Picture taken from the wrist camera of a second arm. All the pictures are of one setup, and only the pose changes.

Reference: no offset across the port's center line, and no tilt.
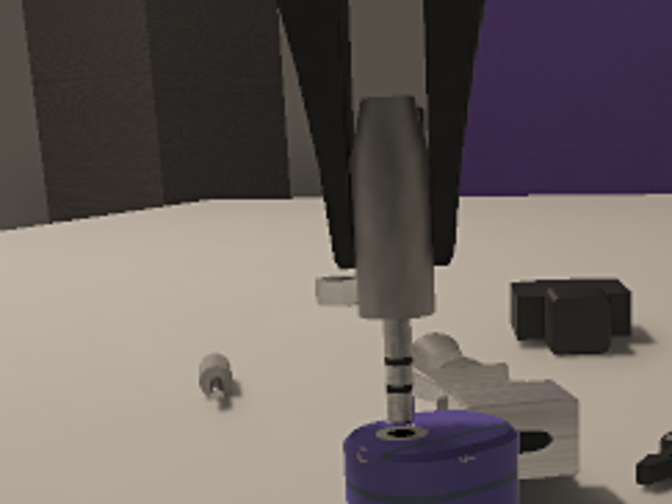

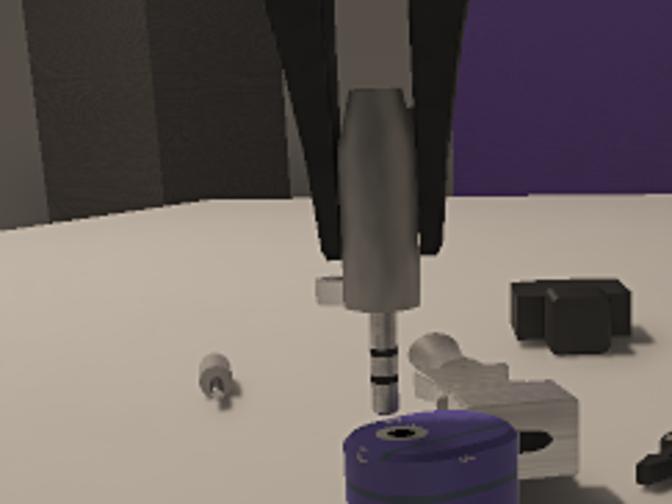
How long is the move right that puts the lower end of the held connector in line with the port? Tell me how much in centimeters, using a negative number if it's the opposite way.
+0.19
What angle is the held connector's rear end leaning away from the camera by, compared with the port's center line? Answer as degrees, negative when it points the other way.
-2.1
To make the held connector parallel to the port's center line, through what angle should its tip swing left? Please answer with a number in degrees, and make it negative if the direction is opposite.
-0.8
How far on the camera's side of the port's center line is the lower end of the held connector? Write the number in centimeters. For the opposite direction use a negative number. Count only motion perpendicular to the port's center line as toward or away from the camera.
-0.14

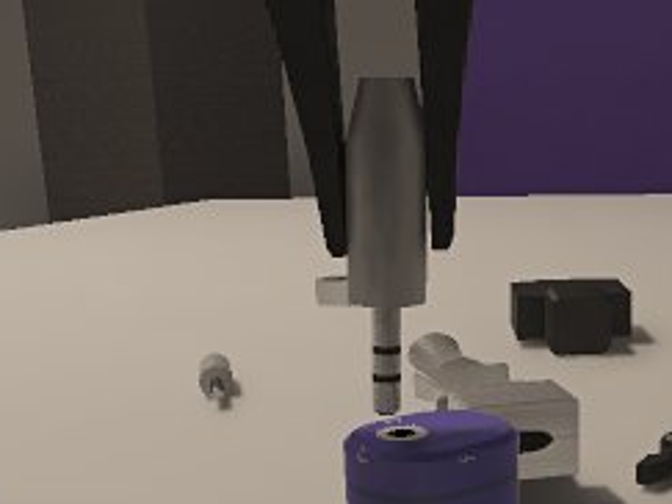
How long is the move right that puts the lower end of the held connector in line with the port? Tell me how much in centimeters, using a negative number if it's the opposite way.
+0.18
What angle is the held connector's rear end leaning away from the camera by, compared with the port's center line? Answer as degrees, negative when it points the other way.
-0.6
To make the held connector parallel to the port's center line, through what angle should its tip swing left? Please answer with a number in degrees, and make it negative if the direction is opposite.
-2.6
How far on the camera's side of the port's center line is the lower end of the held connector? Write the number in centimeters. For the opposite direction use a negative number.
+0.26

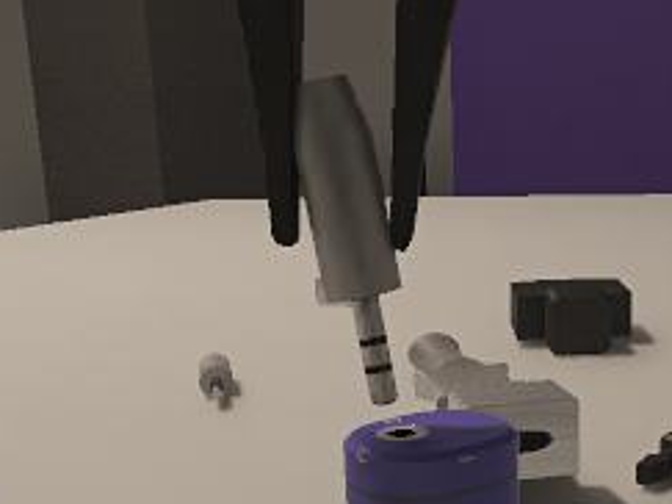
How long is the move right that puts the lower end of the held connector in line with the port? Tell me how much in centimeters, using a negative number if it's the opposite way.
+0.19
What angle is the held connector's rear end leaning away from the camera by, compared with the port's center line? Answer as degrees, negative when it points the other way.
+2.5
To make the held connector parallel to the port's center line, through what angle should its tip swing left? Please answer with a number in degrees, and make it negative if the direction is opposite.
+8.4
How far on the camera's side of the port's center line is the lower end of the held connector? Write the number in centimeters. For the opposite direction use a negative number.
+0.04

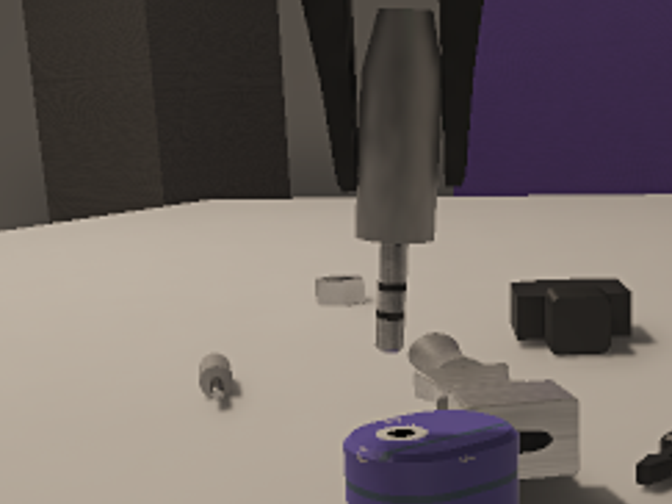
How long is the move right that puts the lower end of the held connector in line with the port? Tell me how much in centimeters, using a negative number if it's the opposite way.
+0.11
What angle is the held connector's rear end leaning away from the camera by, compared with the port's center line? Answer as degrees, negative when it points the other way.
-2.7
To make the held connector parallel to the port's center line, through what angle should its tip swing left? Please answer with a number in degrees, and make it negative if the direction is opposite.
-5.2
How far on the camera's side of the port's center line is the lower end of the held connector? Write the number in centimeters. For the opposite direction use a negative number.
+0.06
